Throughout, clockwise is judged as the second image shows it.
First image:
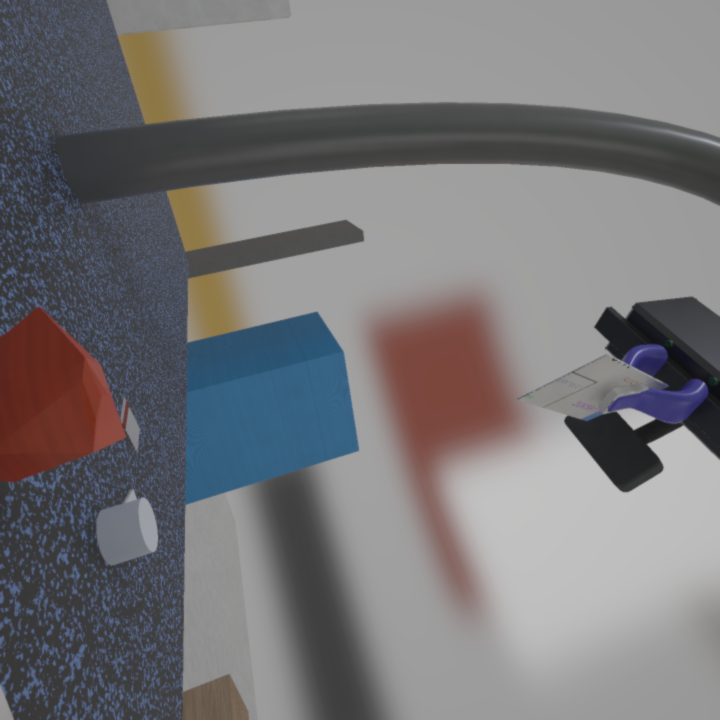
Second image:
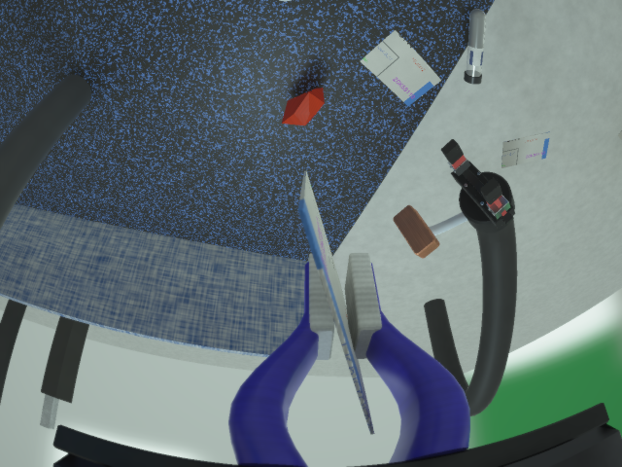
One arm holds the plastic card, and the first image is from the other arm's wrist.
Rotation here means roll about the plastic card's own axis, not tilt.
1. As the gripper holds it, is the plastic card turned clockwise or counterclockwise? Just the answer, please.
counterclockwise
